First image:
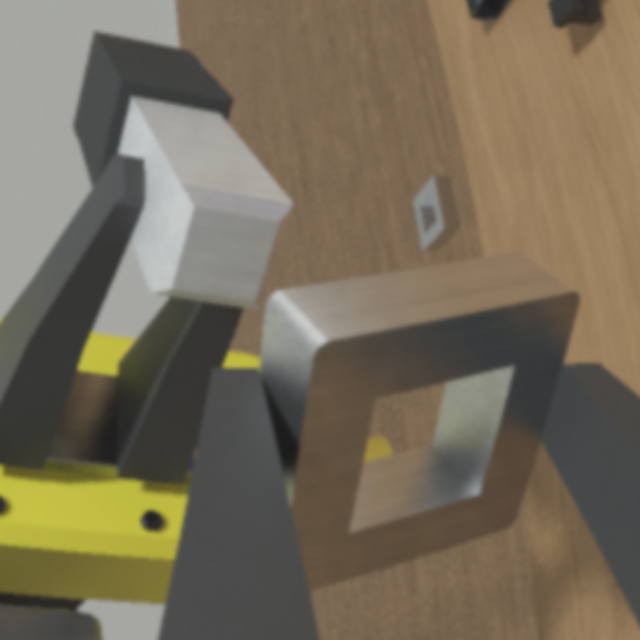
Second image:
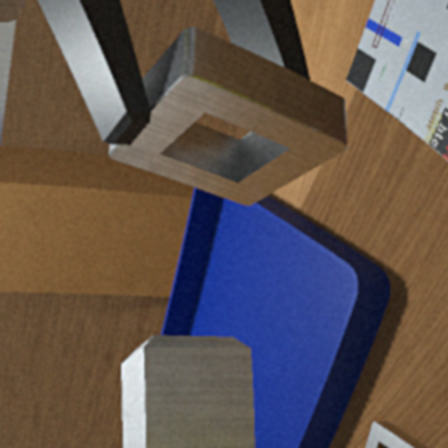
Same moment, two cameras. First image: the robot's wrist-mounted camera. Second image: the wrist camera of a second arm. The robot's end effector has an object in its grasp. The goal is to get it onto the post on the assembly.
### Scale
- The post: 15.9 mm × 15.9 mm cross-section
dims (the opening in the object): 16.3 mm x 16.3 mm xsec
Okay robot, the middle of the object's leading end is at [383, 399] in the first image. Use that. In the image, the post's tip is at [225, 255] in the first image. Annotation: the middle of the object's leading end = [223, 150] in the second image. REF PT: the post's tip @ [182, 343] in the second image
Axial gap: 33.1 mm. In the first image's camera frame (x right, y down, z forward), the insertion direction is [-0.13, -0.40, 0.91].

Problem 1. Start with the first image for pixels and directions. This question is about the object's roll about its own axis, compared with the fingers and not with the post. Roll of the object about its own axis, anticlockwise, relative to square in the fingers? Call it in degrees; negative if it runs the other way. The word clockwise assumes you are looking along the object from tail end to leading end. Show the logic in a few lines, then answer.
Across its leading end, its midline runs from [251, 428] to [496, 372]
Square in the fingers, that would run from [251, 429] to [497, 371]
So it's rolled about 1° clockwise
Answer: -1
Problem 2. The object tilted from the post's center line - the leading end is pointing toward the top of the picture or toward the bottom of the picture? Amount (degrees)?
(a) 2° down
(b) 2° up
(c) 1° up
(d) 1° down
b
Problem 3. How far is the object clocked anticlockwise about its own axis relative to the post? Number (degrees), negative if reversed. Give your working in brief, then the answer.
Across its leading end, its midline runs from [251, 428] to [496, 372]
Matched to the post, that would run from [258, 399] to [488, 397]
So it's rolled about 13° anticlockwise
Answer: 13
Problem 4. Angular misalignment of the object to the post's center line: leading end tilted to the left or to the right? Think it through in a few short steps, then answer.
Leading end at [383, 399]
10 mm back along its center line: [435, 454]
If it were straight, that would be at [420, 454]
The difference has a component of 16.6 px to the right
At about 9.28 px/mm, that's 16.6 / 9.28 = 1.8 mm
Its tail end leans asin(1.8 / 10) = 10° that way, so its leading end points to the left
Answer: Left
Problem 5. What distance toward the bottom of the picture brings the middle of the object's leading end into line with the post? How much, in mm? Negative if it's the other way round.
-2.2
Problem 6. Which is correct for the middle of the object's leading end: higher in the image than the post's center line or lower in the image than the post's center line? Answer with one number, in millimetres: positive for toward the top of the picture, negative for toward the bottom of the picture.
-2.2
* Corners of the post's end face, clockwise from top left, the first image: [194, 206], [279, 221], [255, 301], [171, 289]
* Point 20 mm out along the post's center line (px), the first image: [265, 328]
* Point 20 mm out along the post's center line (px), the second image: [174, 219]
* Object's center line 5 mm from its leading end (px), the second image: [224, 126]
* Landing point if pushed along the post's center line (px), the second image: [242, 344]
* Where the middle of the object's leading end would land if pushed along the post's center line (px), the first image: [293, 266]
